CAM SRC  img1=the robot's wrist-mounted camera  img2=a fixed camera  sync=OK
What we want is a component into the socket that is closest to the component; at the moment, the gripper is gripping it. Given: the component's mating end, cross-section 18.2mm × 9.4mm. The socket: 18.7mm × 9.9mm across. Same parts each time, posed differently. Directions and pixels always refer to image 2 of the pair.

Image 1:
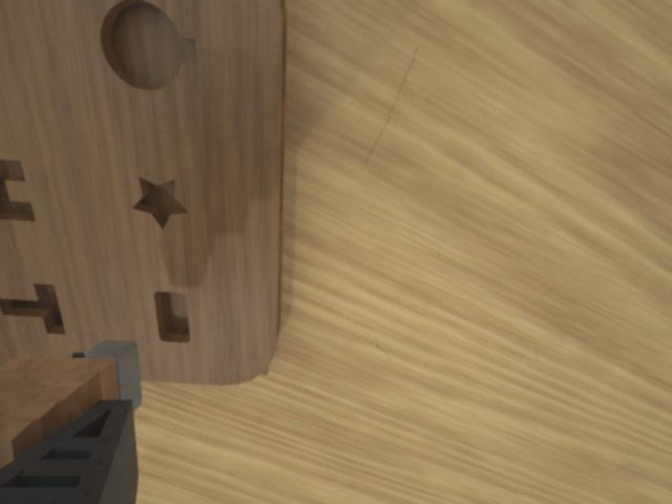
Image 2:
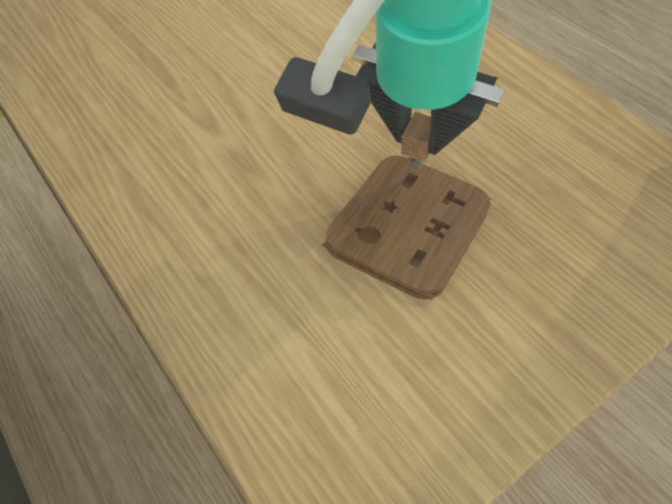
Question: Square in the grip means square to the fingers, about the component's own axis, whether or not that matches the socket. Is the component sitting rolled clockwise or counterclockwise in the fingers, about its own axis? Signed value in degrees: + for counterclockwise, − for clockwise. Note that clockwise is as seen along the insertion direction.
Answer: 0.0
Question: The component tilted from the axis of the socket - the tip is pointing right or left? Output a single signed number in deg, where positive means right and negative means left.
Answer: 3.9
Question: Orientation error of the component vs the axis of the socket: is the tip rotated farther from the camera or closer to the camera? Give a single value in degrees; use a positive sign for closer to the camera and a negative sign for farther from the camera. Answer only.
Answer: -15.1
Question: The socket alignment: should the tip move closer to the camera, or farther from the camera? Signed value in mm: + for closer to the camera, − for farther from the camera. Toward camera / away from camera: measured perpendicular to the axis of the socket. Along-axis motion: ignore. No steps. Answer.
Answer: -0.9
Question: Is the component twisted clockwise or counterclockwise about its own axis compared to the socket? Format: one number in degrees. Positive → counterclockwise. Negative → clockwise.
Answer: 4.3
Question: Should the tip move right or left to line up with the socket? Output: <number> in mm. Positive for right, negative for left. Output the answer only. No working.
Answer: -3.0
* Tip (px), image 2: (417, 160)
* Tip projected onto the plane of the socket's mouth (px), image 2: (412, 181)
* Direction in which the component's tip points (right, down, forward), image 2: [0.07, 0.42, 0.91]
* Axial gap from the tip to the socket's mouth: 25.6 mm

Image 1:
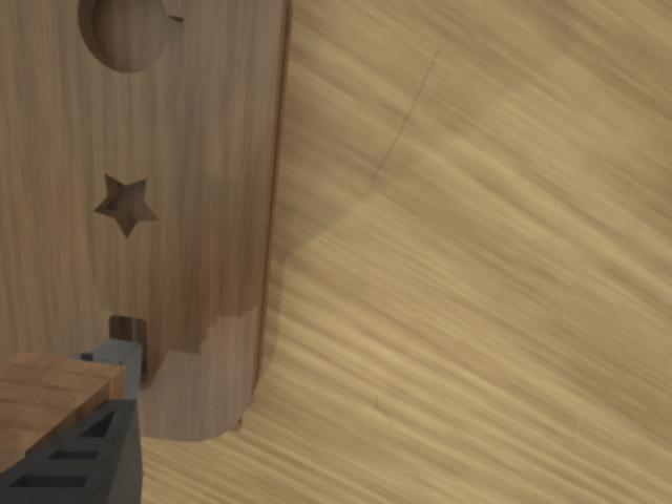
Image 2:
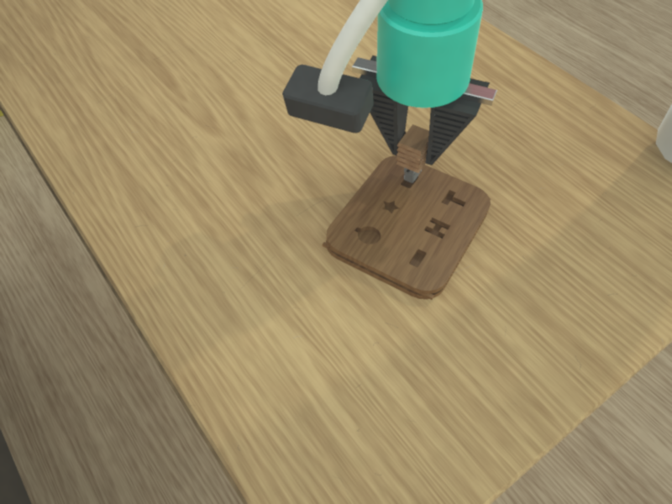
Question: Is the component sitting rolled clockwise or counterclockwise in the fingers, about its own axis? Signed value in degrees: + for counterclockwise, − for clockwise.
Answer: -8.8
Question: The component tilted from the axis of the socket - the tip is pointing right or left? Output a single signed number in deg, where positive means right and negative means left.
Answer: 4.2
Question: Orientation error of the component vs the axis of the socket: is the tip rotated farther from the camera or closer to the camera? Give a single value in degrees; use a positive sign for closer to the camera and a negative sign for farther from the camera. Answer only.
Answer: -6.2
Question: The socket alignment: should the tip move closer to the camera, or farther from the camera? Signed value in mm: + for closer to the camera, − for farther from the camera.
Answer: 5.0
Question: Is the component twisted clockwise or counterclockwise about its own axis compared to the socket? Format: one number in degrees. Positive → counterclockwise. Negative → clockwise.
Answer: -1.2
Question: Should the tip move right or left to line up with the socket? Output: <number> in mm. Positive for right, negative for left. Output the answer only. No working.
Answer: -1.8
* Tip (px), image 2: (412, 175)
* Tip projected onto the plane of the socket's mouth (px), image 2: (412, 177)
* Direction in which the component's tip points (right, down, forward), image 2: [0.04, 0.55, 0.83]
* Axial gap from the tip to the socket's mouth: 2.5 mm
